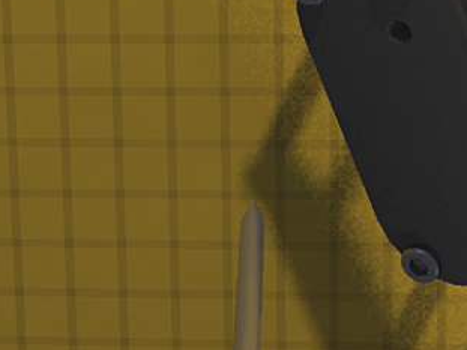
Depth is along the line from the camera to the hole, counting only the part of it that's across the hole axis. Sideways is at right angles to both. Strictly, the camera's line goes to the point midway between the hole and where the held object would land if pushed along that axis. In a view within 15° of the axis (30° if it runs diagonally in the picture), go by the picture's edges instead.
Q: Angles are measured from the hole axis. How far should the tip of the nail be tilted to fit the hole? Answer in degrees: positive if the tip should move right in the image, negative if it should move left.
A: +22.1°
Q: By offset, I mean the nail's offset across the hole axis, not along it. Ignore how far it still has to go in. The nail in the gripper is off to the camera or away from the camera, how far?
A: Away from the camera, 0.7 mm.
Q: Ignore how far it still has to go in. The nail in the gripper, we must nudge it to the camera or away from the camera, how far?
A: To the camera, 0.7 mm.
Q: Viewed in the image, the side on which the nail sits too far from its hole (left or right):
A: Right
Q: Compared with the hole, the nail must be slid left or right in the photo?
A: Left
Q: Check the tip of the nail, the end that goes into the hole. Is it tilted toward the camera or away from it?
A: Away from it
